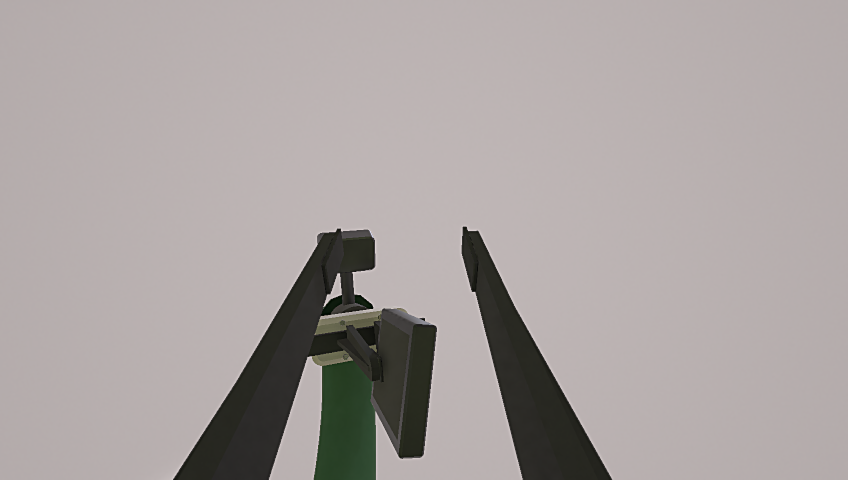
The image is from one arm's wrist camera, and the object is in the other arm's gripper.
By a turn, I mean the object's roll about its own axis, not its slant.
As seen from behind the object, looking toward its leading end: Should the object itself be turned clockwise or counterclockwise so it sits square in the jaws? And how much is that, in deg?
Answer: Clockwise, 13°
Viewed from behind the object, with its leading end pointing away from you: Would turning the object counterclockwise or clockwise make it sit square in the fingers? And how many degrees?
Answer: Clockwise, 13°
